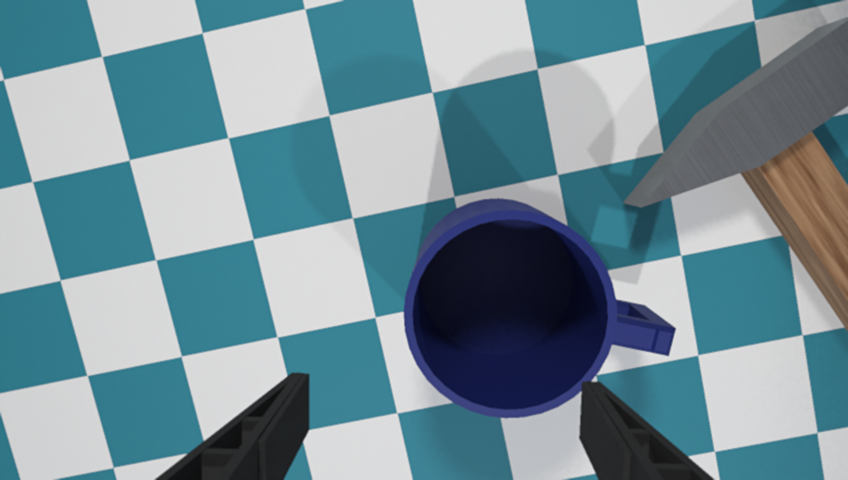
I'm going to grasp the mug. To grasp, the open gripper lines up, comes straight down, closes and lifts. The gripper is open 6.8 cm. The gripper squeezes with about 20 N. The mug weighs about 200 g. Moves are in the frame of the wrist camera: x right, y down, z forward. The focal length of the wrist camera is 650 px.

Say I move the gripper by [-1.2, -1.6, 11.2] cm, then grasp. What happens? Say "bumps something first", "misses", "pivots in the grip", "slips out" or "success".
success
